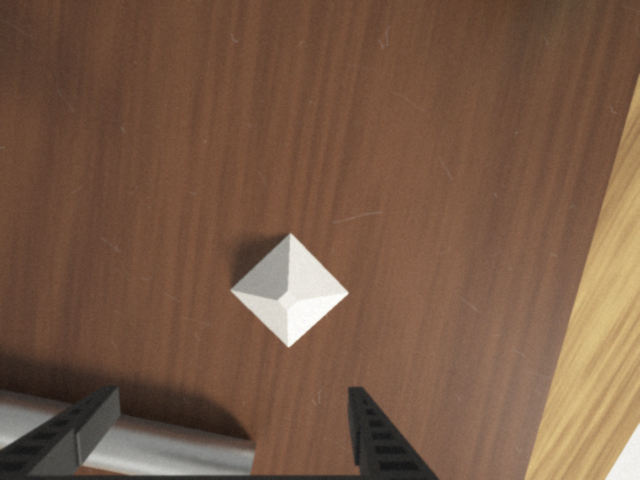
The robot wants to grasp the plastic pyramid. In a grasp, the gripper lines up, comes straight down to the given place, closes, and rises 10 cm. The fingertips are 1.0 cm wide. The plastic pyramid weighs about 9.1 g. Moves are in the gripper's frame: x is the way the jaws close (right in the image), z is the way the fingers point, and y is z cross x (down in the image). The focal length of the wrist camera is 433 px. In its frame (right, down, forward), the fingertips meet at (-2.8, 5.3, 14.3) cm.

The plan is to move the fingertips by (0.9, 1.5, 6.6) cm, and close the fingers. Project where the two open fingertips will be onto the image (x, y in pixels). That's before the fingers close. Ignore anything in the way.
(199, 356) and (353, 357)

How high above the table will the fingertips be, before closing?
0.8 cm

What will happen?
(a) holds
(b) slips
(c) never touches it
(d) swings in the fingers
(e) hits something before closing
c

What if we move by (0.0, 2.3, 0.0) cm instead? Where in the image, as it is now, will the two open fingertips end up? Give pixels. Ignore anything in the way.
(124, 462) and (346, 462)

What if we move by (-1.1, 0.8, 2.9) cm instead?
(124, 380) and (312, 380)

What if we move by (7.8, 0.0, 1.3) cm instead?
(352, 381) and (556, 381)

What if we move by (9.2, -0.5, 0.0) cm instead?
(398, 386) and (621, 387)
